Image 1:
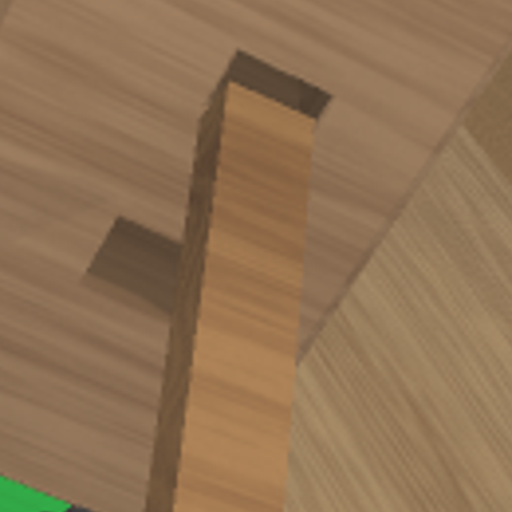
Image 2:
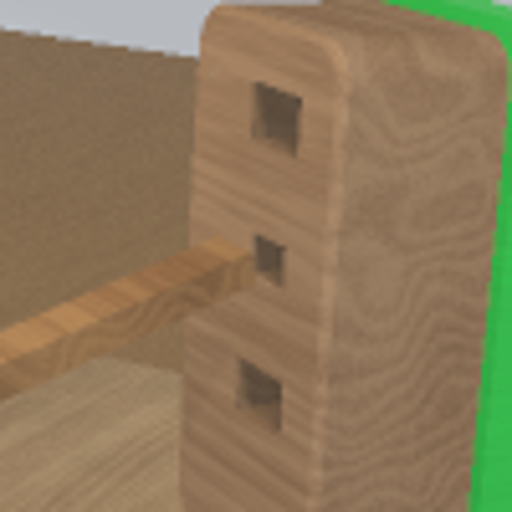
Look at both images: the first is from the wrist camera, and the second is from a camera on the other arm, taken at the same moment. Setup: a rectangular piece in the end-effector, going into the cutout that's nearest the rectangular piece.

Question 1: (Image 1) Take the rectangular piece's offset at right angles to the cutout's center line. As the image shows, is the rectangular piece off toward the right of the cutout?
No
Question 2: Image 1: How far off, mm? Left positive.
1.0 mm
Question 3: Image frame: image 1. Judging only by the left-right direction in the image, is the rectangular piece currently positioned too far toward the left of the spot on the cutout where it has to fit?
Yes
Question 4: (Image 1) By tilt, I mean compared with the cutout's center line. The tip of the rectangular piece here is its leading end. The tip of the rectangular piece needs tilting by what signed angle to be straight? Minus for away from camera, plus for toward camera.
-15°
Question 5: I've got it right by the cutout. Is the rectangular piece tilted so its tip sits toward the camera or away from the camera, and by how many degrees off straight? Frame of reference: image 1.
Tip toward the camera, 15°
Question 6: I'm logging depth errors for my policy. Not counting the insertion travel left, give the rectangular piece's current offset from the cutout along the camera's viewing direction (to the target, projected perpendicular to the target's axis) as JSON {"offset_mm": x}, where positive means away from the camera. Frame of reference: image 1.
{"offset_mm": -0.8}
